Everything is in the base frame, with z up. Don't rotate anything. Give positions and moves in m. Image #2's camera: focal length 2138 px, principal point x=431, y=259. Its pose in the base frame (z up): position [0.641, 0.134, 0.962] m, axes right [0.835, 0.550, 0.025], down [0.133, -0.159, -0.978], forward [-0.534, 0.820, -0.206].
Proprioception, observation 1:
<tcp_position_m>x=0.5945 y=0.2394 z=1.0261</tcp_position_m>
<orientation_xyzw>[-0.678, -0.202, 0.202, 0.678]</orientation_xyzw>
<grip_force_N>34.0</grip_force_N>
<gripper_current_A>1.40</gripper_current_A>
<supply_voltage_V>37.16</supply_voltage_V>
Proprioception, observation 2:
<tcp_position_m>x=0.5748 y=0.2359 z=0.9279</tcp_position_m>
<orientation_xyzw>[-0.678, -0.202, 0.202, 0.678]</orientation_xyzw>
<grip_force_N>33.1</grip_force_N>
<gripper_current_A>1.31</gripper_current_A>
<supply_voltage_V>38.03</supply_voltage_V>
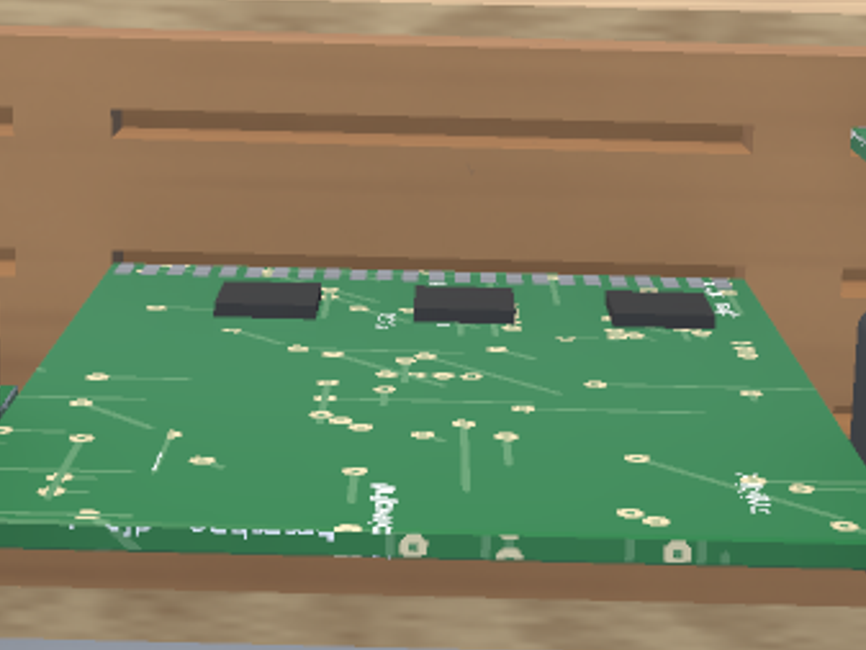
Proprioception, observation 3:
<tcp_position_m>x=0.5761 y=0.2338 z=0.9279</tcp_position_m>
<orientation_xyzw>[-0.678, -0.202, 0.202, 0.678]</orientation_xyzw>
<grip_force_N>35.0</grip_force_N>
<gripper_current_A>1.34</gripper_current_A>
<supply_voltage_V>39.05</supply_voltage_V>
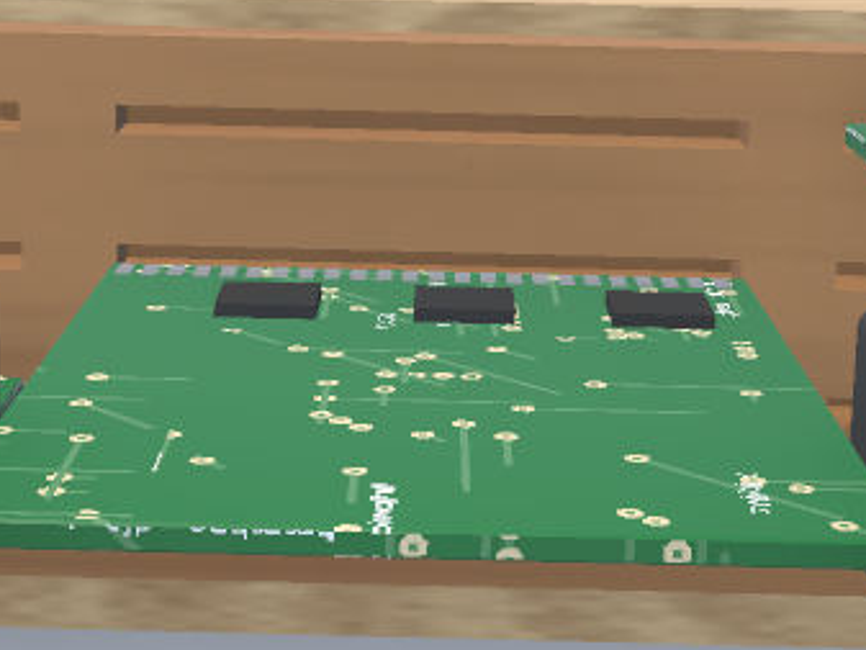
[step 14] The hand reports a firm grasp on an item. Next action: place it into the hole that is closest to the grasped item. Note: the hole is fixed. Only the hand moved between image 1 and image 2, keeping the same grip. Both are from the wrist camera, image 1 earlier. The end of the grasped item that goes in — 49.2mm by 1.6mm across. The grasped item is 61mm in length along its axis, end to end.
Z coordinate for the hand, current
0.9279 m
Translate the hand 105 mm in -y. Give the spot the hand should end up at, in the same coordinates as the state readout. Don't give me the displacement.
x=0.5761 y=0.1288 z=0.9279
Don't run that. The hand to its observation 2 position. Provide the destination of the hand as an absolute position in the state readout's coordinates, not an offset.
x=0.5748 y=0.2359 z=0.9279
